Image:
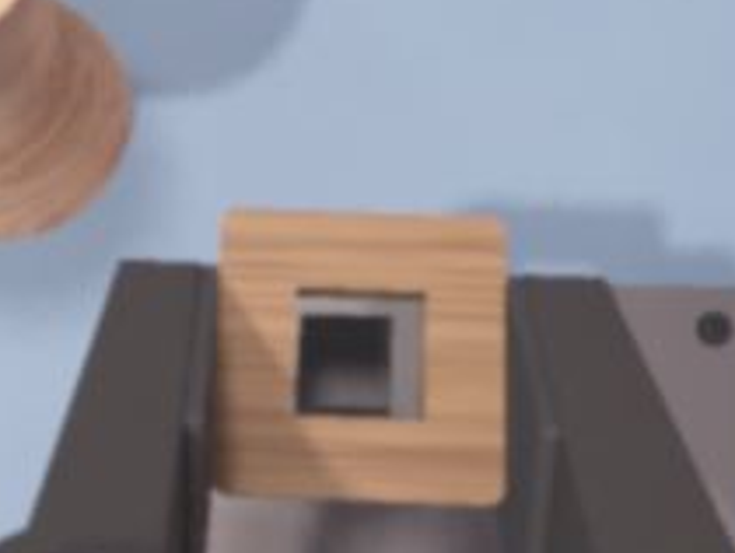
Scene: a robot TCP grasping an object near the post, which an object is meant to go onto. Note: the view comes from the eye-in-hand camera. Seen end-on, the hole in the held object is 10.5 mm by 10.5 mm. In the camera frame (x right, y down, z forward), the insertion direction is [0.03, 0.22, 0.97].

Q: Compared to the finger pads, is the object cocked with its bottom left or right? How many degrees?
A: 0°
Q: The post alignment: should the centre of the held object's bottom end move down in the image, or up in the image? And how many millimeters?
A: up, 2.7 mm
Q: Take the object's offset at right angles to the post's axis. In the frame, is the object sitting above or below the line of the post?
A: Below
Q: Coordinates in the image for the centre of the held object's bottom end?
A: [356, 361]
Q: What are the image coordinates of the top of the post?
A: [346, 359]
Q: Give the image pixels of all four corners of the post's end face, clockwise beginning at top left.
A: [300, 312], [393, 315], [392, 407], [298, 405]
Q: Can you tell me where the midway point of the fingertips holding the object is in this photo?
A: [355, 363]
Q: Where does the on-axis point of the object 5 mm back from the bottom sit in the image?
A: [359, 353]
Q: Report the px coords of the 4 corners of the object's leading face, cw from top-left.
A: [223, 220], [496, 230], [494, 507], [212, 495]
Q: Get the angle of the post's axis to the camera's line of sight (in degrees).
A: 8°
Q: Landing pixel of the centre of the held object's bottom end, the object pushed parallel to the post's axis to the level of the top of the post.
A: [346, 387]
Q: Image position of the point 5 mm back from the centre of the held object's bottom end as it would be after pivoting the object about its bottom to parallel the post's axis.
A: [359, 353]
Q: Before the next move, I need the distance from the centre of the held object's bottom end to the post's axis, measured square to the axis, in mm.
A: 2.7 mm
